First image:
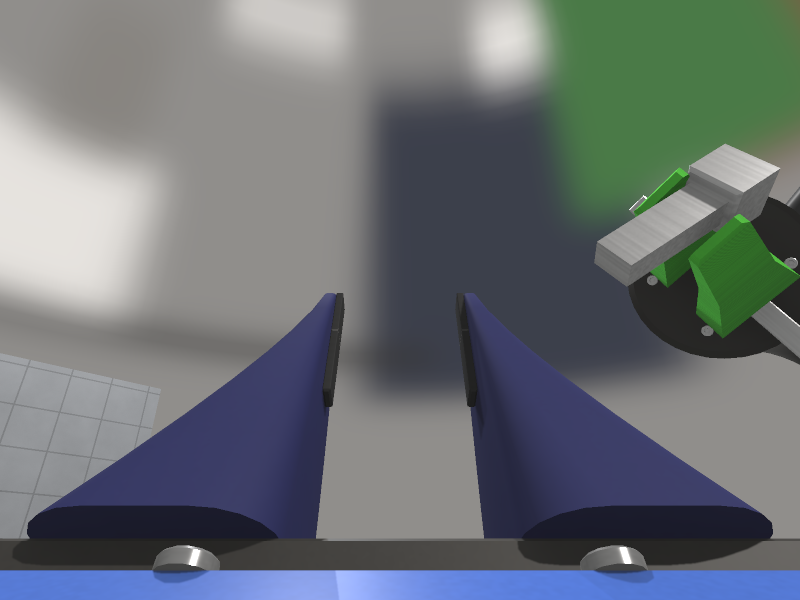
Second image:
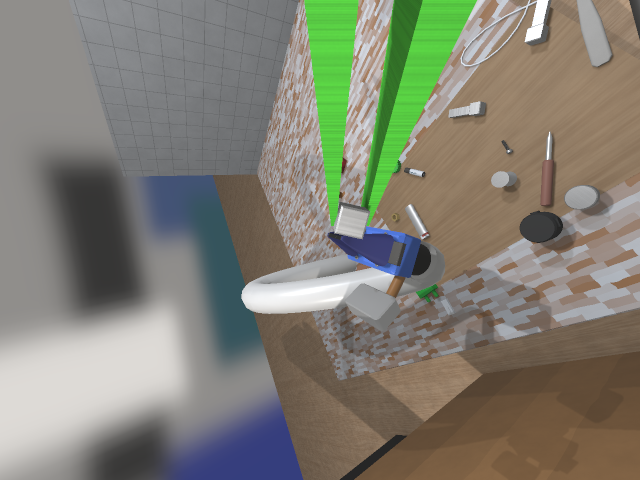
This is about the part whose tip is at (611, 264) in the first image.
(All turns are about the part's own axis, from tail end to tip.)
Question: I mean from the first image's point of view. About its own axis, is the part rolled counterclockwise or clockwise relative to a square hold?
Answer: counterclockwise

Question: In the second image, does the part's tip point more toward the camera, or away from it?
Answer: away

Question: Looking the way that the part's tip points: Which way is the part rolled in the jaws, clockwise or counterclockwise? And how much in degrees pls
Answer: clockwise, 13 degrees

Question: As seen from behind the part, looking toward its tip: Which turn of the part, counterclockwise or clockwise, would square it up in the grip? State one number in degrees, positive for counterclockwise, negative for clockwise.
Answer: 13

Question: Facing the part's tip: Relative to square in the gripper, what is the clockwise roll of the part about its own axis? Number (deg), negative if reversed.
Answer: -13
